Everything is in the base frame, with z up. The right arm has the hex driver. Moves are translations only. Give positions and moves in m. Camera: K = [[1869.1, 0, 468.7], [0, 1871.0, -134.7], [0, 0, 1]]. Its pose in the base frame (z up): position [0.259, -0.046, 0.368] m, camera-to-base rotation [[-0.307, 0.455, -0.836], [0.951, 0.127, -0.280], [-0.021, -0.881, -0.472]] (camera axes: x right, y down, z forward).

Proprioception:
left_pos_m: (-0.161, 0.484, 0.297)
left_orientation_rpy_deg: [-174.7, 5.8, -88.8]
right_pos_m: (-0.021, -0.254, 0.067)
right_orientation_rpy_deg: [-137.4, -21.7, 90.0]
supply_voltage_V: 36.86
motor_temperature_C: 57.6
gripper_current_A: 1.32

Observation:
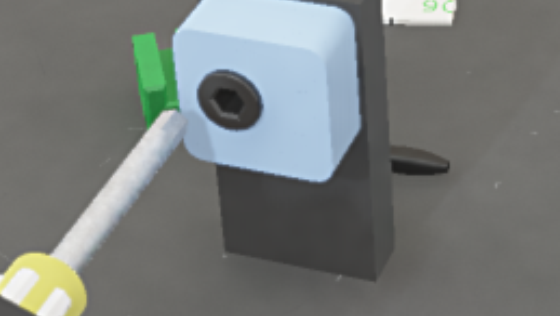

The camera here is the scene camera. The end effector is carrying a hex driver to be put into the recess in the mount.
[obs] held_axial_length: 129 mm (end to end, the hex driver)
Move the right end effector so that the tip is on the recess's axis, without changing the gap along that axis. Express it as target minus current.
(0.000, 0.013, 0.005)
